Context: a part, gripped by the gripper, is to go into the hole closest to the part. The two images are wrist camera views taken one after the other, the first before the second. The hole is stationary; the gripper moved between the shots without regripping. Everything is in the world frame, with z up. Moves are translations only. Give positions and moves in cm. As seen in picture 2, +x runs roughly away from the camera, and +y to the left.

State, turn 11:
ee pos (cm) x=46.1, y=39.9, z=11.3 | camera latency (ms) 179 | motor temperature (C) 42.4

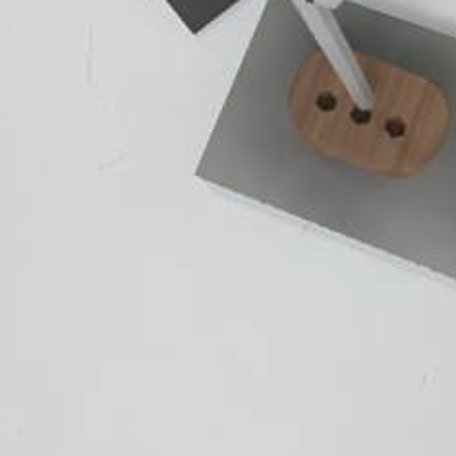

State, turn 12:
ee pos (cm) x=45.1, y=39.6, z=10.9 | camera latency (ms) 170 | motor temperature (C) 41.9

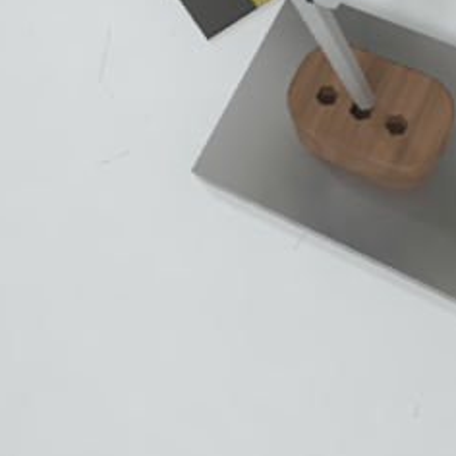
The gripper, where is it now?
x=45.1, y=39.6, z=10.9

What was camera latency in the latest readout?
170 ms

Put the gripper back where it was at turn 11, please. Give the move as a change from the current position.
x=1.0, y=0.3, z=0.4

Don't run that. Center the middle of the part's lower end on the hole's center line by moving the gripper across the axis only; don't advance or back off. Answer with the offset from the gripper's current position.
x=-0.2, y=0.1, z=0.0

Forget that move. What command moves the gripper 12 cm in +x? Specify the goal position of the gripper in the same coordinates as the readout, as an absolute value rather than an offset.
x=57.1, y=39.6, z=10.9
